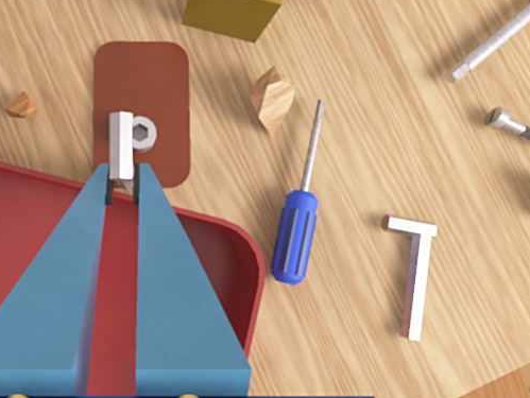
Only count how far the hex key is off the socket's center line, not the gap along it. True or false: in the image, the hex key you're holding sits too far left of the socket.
True

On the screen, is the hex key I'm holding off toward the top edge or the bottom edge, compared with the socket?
bottom

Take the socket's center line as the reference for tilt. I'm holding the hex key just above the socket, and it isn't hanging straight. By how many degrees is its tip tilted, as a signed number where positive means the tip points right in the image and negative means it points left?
2°

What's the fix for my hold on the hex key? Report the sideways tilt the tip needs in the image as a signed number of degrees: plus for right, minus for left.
-2°
